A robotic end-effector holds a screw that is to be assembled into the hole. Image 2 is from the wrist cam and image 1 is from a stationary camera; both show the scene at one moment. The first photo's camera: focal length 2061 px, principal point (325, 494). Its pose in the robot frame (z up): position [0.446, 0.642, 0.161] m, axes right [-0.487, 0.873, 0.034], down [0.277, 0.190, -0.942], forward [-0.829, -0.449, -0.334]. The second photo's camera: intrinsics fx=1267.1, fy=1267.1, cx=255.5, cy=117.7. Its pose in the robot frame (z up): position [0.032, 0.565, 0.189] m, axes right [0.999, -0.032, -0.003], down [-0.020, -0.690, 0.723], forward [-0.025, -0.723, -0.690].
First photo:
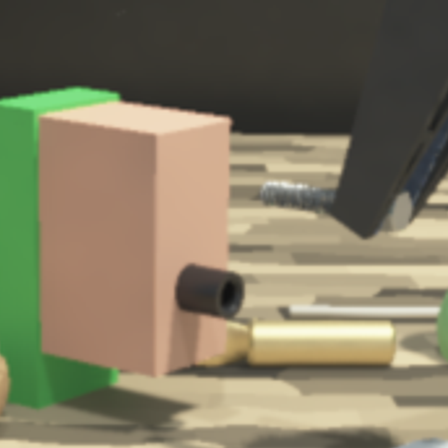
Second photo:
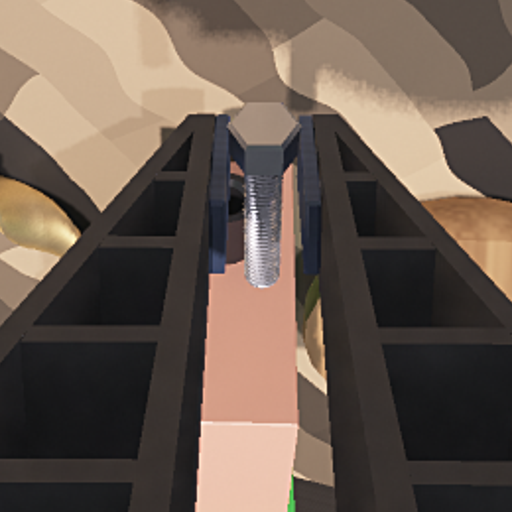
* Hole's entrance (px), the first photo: (230, 295)
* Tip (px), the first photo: (267, 194)
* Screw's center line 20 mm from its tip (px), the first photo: (339, 203)
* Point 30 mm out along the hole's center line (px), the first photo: (332, 316)
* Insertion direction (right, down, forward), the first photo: [-0.83, -0.21, 0.51]
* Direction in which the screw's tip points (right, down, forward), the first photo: [-0.85, -0.18, 0.49]
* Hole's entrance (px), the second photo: (226, 196)
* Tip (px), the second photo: (261, 274)
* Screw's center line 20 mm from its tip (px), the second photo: (263, 197)
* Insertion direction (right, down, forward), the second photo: [-0.04, 0.69, 0.72]
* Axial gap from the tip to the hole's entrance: 1.43 cm
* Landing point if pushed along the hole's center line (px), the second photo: (258, 324)
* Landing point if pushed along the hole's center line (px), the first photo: (218, 185)
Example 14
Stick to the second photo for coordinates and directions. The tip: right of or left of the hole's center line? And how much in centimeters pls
0.70 cm right
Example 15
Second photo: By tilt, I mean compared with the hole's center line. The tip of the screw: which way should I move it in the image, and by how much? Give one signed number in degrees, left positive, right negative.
2°
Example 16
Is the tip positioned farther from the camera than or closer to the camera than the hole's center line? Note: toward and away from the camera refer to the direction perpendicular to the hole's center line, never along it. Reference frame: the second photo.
Closer
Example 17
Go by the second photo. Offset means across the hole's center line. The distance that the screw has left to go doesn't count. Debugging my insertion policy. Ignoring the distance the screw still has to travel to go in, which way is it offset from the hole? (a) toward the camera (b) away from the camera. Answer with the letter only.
a
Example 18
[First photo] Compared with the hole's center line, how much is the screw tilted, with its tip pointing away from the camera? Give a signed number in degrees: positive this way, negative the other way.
-2
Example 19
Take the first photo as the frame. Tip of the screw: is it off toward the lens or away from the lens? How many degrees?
Toward the lens, 2°
